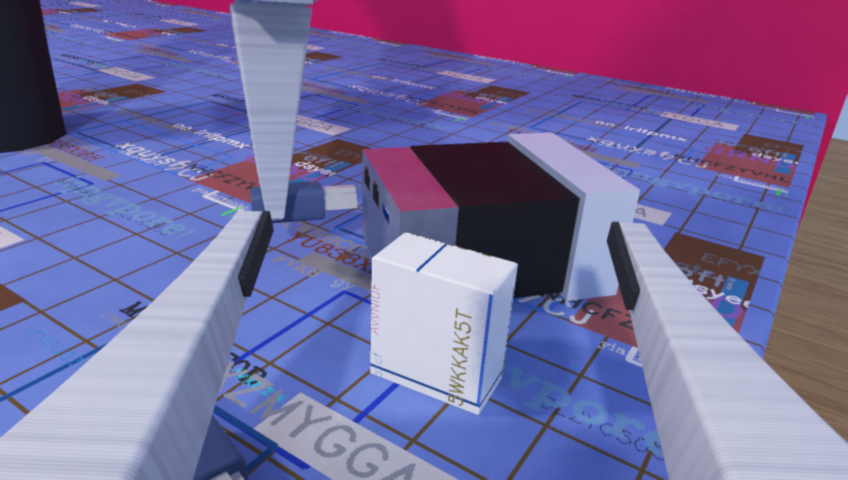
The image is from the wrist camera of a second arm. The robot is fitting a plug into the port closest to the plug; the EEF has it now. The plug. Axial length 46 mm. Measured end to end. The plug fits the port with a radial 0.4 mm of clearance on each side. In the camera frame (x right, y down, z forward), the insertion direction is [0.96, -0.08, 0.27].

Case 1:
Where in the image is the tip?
(354, 197)
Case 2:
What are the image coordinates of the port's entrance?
(375, 195)
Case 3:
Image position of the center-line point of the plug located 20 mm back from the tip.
(310, 200)
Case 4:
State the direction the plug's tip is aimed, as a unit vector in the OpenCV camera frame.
[0.96, -0.09, 0.28]
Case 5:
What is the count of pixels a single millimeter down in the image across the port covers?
2.2
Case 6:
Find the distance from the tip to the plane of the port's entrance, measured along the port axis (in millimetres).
8.5
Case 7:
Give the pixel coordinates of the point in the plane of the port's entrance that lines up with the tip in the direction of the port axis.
(373, 196)
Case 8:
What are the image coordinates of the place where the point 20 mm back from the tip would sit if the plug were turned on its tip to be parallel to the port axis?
(310, 200)
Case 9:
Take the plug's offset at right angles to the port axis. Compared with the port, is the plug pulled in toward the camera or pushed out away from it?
Pushed out
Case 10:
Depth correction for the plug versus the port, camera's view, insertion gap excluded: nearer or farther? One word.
nearer
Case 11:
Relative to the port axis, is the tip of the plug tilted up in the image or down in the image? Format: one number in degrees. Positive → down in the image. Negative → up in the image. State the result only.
0
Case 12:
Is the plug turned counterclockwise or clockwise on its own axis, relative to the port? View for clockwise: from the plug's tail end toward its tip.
Counterclockwise
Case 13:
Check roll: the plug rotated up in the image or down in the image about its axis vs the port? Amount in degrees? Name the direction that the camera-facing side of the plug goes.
8° up
